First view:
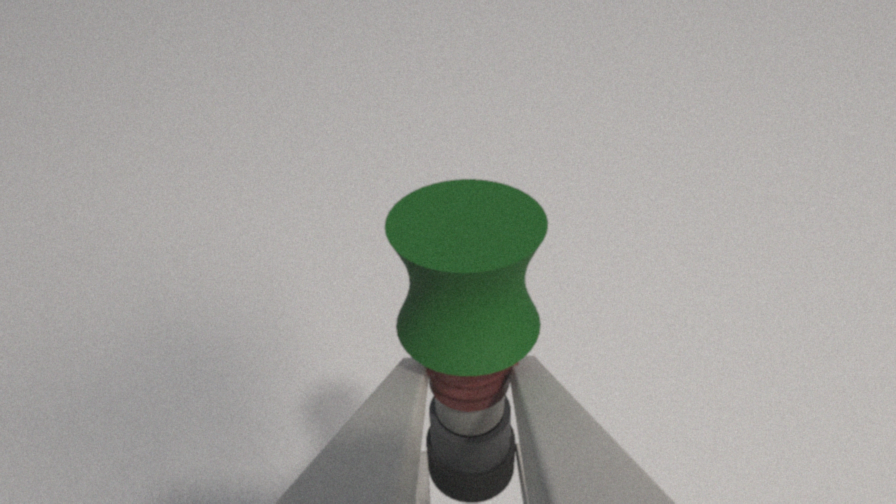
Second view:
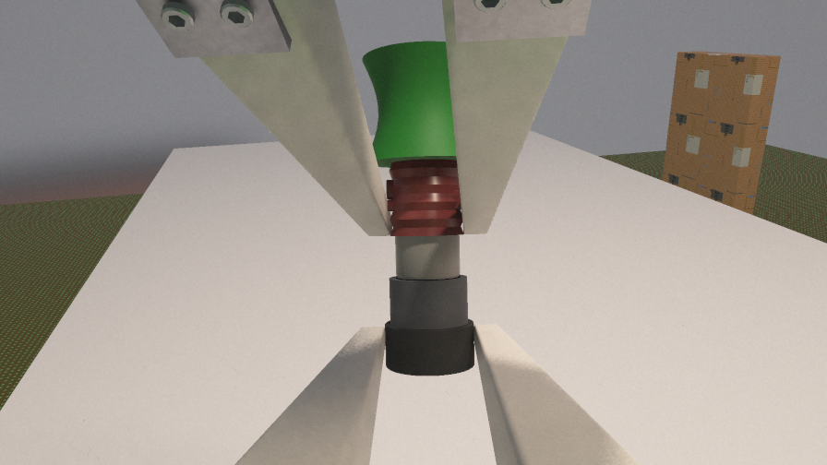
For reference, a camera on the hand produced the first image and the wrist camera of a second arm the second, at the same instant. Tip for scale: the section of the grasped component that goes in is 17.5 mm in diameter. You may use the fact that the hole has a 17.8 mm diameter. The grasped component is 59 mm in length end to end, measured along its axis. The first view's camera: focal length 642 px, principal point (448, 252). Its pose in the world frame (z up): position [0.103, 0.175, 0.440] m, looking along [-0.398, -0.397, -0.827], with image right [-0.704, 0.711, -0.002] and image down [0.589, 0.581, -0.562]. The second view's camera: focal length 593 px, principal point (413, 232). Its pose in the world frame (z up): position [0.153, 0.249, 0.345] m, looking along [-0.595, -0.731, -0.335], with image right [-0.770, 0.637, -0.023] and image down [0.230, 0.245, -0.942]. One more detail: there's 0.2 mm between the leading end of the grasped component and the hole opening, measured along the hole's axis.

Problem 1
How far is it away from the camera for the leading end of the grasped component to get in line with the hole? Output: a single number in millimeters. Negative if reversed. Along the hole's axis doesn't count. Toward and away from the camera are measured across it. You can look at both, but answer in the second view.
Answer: -0.1
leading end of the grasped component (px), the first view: (469, 408)
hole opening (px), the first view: (469, 409)
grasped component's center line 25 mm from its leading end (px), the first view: (468, 340)
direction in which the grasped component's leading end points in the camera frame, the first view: [0.03, 0.79, 0.61]
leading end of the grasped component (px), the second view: (428, 276)
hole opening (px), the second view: (428, 277)
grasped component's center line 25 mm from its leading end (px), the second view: (426, 185)
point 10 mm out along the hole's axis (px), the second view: (427, 240)
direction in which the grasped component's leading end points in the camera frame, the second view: [0.02, 1.00, 0.02]
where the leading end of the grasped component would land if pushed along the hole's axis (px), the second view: (428, 277)
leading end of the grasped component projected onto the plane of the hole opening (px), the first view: (469, 409)
